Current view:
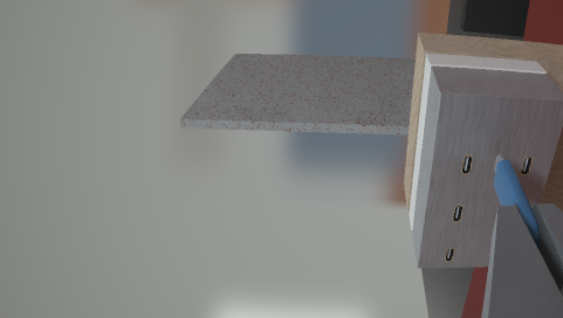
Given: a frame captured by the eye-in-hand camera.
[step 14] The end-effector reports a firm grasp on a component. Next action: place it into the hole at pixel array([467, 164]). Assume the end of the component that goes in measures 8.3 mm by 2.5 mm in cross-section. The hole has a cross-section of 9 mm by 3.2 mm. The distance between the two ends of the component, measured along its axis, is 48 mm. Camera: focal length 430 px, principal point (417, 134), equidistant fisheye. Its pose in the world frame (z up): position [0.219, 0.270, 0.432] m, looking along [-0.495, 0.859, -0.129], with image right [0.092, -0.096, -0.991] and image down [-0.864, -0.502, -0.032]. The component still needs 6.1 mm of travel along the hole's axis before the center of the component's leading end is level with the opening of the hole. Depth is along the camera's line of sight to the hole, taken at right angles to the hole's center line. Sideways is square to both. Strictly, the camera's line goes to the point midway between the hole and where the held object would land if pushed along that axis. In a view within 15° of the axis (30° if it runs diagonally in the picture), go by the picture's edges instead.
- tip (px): (498, 163)
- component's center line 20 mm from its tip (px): (510, 194)
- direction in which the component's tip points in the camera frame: [-0.08, -0.51, 0.85]
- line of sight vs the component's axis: 38°
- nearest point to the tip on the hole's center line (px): (469, 173)
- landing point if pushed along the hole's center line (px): (494, 154)

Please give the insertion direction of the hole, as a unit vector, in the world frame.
[0.00, 1.00, 0.00]

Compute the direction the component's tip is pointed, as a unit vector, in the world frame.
[0.01, 1.00, -0.02]

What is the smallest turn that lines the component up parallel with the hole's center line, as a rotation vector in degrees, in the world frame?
[1, 0, 1]

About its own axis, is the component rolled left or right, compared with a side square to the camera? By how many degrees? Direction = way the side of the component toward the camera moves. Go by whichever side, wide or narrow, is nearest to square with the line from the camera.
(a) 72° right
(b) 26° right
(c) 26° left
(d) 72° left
b

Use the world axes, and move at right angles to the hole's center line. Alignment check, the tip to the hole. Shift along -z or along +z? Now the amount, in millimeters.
+z, 10.9 mm

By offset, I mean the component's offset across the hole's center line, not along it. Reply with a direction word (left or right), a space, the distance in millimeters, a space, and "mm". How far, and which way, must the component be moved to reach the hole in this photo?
left 12.1 mm

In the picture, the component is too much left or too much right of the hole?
Too much right
